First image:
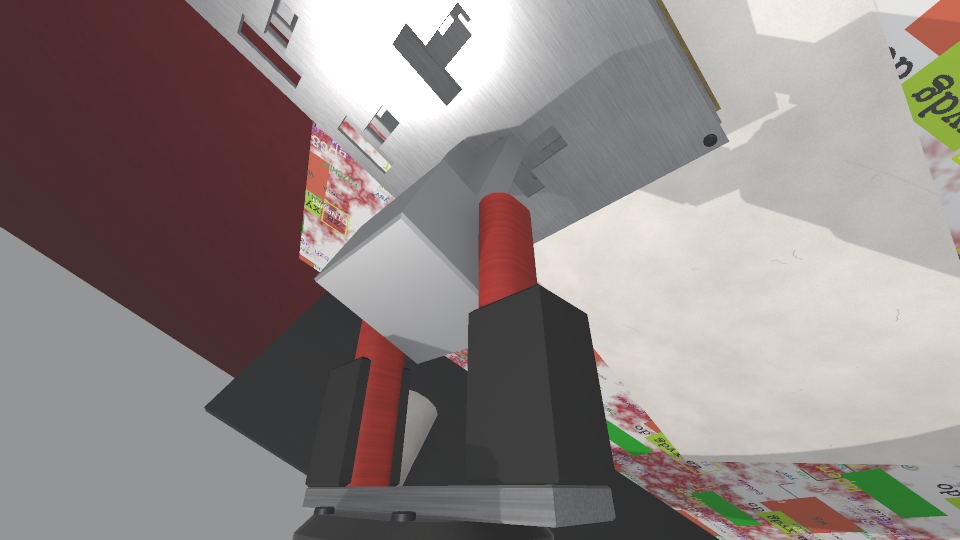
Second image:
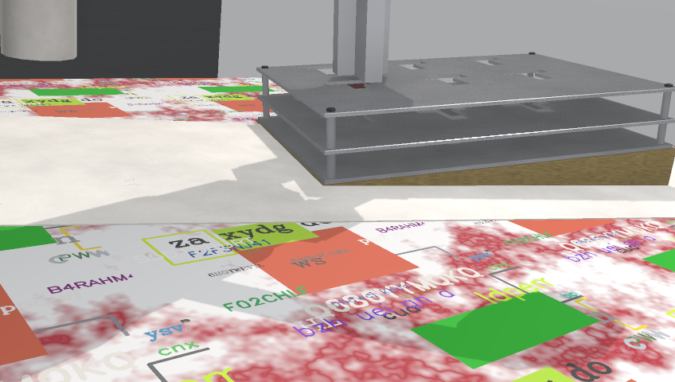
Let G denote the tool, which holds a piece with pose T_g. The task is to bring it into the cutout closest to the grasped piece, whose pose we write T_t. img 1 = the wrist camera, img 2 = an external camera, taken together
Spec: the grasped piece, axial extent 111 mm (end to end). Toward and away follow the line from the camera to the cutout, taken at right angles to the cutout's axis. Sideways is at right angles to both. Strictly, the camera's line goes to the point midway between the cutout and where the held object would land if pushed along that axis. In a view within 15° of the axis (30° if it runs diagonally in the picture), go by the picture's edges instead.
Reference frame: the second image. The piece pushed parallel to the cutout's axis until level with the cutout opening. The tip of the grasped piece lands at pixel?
(365, 79)
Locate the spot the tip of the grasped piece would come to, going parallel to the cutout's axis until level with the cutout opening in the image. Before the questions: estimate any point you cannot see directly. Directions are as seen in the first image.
(493, 158)
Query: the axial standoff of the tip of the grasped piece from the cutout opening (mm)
2.3 mm
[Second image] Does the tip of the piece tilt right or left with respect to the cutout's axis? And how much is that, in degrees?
Left, 1°
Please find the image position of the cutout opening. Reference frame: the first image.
(532, 156)
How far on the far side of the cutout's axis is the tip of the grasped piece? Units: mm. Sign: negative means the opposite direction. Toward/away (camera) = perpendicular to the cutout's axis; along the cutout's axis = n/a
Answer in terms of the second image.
21.0
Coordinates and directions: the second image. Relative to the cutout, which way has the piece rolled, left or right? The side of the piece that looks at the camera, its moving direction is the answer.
Left
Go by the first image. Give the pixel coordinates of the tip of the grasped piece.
(492, 160)
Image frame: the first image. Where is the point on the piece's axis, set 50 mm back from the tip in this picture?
(465, 207)
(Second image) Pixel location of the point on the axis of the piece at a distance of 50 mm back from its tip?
(367, 2)
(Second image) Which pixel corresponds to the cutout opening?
(358, 85)
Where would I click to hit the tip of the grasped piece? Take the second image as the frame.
(365, 76)
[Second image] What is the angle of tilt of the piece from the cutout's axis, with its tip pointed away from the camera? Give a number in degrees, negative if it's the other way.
3
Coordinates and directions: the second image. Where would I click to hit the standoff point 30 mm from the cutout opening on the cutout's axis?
(358, 39)
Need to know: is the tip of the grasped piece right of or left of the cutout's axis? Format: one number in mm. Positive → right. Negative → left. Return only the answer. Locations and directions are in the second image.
4.7
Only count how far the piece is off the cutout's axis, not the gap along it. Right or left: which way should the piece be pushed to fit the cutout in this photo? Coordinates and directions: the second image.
It should be pushed to the left.
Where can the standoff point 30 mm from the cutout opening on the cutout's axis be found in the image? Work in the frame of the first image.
(518, 184)
